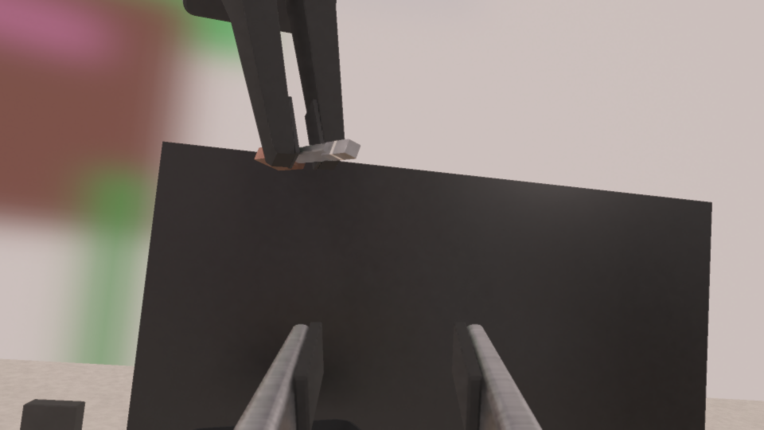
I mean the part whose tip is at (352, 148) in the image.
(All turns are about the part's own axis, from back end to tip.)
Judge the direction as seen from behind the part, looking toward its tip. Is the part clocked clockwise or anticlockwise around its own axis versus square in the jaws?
Anticlockwise

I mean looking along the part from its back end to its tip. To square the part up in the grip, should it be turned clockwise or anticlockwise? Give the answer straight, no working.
Clockwise
